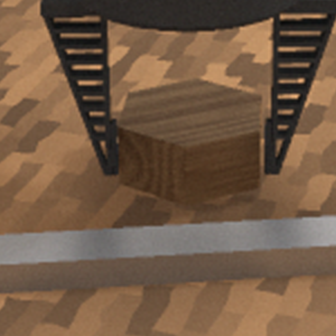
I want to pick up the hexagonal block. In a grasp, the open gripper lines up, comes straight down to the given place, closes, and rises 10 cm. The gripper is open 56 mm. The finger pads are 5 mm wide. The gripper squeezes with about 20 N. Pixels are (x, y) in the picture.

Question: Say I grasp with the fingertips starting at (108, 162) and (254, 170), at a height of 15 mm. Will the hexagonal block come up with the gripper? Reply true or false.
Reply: false
